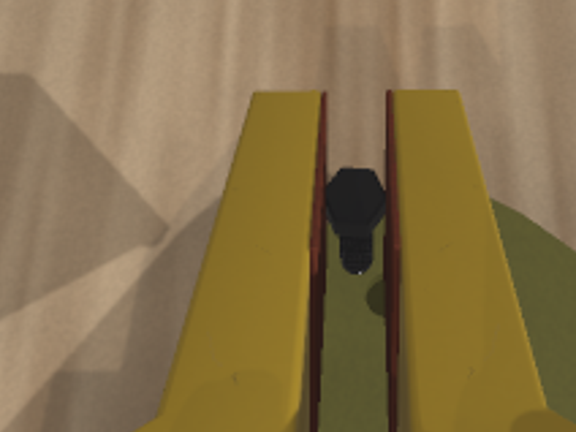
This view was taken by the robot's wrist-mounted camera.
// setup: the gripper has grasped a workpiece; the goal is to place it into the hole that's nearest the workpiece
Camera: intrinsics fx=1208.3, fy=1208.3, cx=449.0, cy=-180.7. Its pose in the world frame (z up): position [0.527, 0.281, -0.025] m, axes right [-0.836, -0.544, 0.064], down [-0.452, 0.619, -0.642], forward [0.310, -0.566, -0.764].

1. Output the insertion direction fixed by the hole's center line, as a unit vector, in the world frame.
[0.00, 0.00, -1.00]
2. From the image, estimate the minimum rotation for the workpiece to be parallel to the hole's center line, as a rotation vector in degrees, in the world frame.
[1, 0, 0]
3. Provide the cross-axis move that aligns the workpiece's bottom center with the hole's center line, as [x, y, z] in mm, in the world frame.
[-4.1, -0.8, 0.0]
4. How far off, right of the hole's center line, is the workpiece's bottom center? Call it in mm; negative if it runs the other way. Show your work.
Bottom at [357, 258], hole at [387, 294]
Gap along the axis ≈ 7.7 mm
Pushed straight in, it lands at [356, 281]
Its miss has a component of 31.4 px left
Scale that way ≈ 8.11 px/mm
Offset = 31.4 / 8.11 = 3.9 mm
Final answer: -3.9
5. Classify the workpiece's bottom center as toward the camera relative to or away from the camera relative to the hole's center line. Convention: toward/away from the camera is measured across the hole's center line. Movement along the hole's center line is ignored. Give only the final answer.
away
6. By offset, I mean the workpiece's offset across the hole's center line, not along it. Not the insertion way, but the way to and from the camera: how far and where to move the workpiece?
1.5 mm closer to the camera
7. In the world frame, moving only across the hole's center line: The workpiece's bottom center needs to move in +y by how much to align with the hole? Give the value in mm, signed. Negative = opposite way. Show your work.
Move right ≈ 3.9 mm, along [-0.84, -0.54, 0.00]
Move away from the camera ≈ -1.5 mm, along [0.54, -0.84, 0.00]
y: 3.9 × -0.54 + -1.5 × -0.84 = -0.8 mm
Final answer: -0.8
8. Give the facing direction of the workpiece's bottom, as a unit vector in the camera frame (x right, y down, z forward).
[-0.04, 0.63, 0.78]
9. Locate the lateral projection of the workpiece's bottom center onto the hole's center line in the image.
[389, 272]
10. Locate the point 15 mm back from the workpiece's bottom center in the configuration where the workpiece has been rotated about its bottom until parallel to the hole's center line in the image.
[357, 208]
